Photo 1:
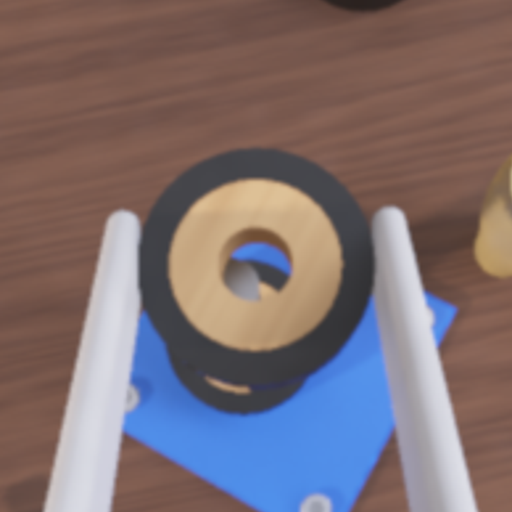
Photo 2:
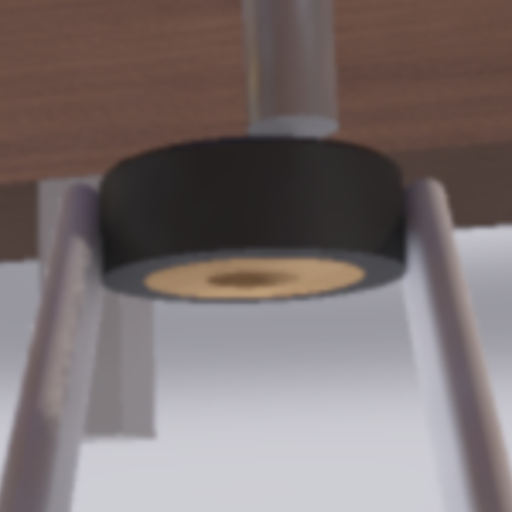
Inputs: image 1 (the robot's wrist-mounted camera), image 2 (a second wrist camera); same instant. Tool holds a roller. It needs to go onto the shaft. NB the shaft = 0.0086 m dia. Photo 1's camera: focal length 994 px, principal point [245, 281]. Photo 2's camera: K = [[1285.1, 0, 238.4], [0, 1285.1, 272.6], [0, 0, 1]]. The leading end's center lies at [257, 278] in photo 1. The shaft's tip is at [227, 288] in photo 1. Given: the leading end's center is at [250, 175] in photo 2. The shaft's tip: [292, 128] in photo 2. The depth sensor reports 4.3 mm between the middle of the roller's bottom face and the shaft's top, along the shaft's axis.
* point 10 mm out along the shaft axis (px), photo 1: [222, 274]
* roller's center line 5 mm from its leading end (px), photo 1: [256, 271]
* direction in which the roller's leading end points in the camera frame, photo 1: [0.04, 0.17, 0.99]
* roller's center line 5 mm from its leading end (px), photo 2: [252, 227]
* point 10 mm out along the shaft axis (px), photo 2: [297, 232]
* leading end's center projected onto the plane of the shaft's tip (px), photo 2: [249, 131]
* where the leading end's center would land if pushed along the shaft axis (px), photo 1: [258, 284]
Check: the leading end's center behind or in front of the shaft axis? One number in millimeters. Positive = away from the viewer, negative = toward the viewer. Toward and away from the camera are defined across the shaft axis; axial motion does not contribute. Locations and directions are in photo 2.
0
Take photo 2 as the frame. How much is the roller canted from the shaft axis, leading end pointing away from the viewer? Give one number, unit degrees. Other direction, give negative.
0
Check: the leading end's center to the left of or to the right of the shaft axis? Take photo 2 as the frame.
left
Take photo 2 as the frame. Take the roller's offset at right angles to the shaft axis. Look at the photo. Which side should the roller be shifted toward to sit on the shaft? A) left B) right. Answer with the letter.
B
